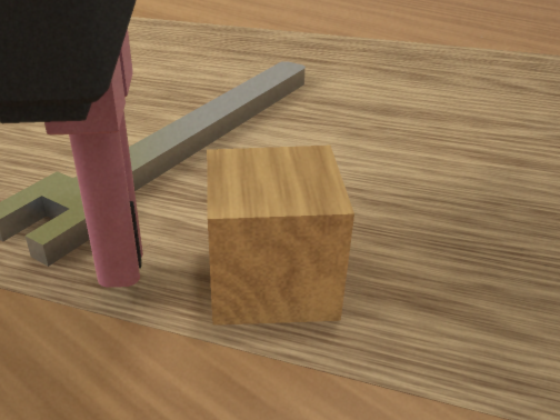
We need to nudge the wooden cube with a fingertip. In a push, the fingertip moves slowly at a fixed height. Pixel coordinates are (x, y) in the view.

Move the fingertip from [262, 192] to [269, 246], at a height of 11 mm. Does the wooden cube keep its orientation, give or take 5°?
Yes.
